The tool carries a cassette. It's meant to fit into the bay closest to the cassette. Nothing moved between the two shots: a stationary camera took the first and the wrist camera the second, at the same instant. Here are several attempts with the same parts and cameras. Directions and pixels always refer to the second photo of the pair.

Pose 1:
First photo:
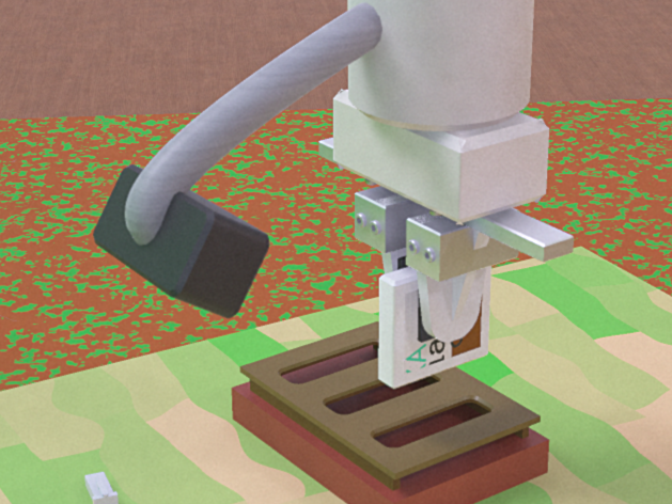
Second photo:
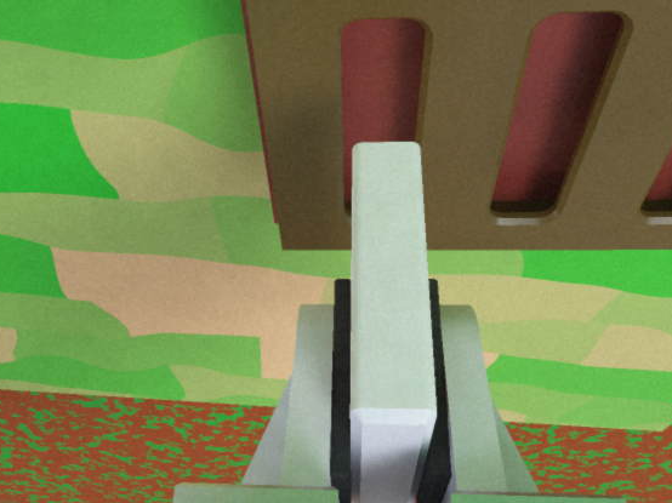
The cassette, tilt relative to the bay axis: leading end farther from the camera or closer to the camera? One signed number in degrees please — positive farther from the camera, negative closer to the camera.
0
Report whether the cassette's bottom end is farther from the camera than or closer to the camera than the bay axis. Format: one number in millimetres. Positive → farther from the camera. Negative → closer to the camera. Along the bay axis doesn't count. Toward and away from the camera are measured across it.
0
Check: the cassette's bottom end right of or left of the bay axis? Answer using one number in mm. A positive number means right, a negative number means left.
0
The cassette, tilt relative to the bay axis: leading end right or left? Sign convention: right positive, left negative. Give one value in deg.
0
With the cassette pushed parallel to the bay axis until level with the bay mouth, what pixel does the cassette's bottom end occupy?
[379, 139]

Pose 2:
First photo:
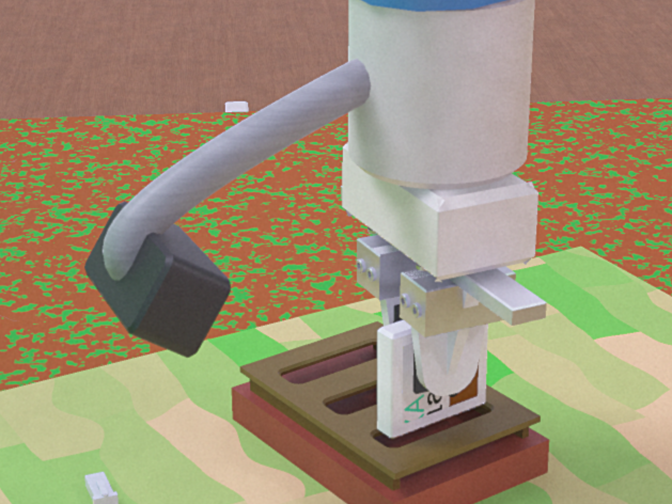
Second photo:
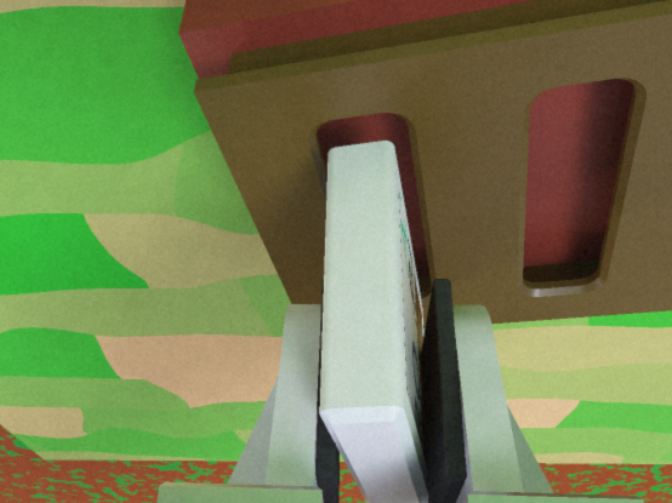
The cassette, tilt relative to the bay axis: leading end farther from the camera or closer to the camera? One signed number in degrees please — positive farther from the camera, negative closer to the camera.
0
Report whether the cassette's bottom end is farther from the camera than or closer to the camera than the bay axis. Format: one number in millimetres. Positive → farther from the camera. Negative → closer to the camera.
0
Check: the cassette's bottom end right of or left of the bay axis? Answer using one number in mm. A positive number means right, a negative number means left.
0
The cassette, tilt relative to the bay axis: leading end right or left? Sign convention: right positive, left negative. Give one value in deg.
0
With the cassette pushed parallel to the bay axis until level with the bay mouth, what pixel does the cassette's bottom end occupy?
[381, 227]

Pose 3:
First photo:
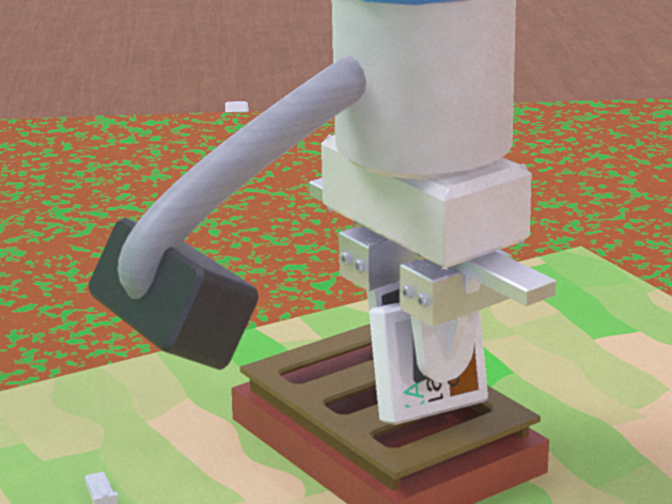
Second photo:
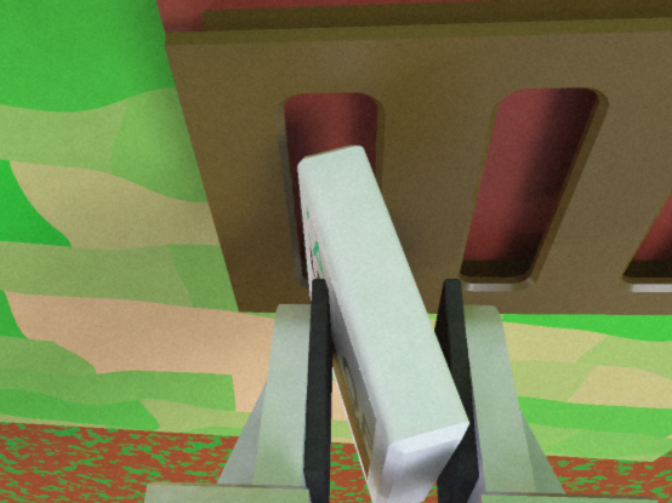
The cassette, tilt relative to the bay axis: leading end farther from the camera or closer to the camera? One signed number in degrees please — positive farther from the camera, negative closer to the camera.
-5
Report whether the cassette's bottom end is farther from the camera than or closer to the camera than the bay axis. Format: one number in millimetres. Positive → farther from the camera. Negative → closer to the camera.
0
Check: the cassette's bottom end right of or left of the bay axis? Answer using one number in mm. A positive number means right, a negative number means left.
0
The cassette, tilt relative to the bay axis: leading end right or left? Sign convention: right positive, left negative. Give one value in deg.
-17
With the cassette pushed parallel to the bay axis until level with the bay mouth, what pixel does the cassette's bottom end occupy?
[331, 212]

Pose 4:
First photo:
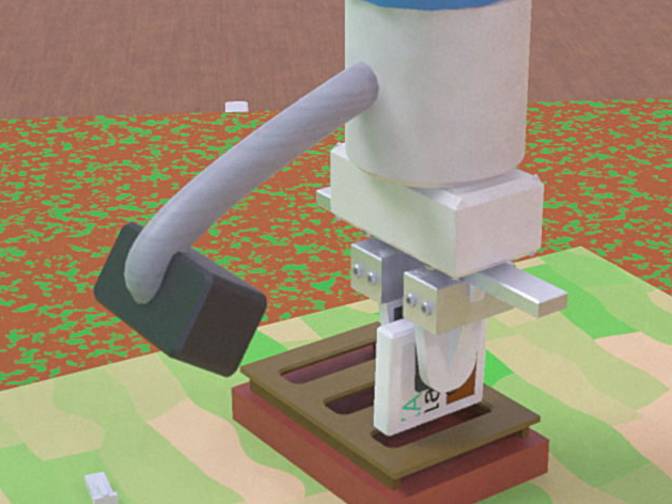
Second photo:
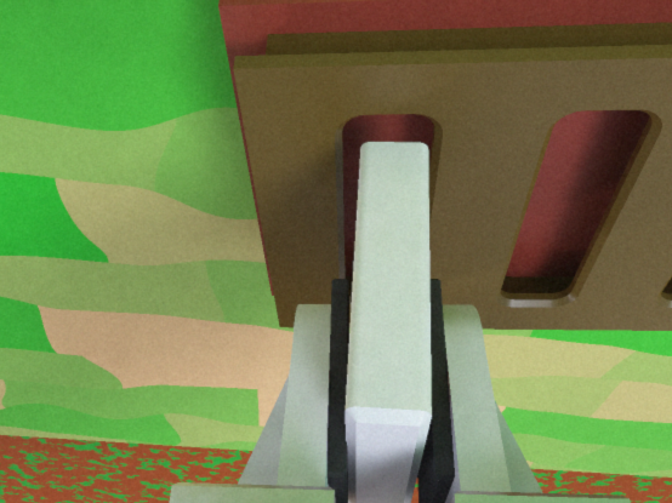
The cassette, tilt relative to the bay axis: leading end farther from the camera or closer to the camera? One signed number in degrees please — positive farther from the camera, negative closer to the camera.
0
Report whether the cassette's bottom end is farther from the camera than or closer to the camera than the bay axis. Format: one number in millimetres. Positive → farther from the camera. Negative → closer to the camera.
-2
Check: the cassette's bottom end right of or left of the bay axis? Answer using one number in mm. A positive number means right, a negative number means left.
1
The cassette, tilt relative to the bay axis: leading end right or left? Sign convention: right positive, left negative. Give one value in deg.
2
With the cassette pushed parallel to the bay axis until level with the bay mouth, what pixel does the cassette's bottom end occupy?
[388, 221]
